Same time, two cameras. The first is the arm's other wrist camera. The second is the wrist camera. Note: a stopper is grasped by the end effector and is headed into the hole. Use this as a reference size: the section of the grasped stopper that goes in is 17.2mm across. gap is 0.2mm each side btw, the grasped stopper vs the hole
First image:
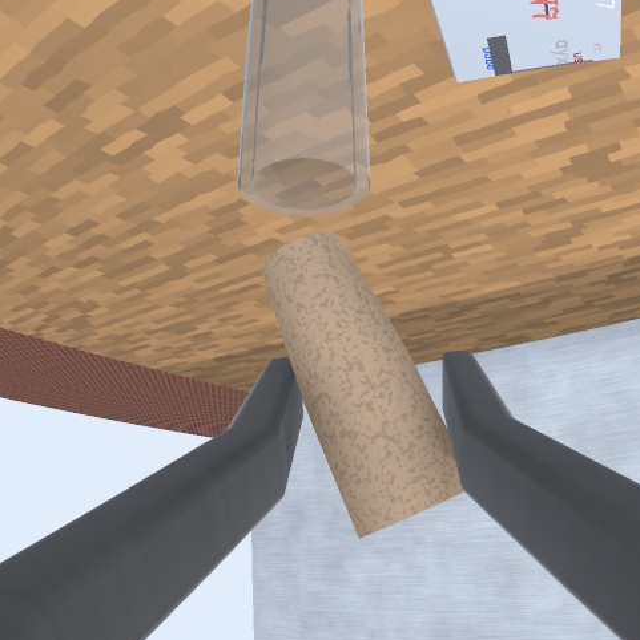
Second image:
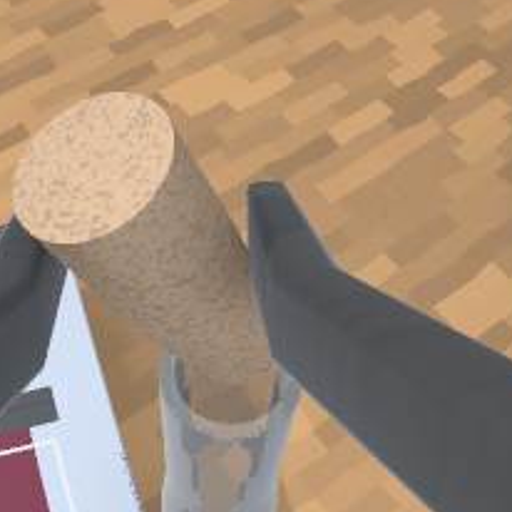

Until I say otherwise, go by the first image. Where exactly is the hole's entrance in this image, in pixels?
(304, 185)
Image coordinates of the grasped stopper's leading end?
(302, 256)
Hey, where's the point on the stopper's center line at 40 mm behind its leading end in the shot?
(408, 492)
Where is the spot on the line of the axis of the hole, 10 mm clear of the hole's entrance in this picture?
(303, 239)
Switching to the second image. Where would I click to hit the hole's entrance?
(231, 371)
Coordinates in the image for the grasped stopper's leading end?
(236, 339)
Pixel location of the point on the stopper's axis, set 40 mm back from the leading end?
(105, 182)
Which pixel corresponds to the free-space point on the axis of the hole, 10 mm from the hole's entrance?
(234, 342)
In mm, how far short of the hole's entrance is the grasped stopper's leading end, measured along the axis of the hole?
14 mm
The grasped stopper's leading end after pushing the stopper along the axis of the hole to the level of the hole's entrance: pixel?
(232, 379)
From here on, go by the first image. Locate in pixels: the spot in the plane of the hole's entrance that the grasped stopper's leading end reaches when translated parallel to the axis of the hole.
(302, 181)
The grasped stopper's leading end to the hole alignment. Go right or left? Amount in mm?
0 mm
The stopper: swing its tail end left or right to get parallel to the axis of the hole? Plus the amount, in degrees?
left, 22°
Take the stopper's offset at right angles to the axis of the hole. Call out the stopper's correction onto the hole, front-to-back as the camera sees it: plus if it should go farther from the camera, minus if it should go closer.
+1 mm
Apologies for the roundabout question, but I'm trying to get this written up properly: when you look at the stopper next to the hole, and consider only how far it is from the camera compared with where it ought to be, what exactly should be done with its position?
Move it farther from the camera
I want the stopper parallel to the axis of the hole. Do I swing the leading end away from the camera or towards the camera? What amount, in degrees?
towards, 3°
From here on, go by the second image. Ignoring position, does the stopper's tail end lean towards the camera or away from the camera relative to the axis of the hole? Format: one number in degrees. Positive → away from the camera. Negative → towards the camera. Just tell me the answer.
-3
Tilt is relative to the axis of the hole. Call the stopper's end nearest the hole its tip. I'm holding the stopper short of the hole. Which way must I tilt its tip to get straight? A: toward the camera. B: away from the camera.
A
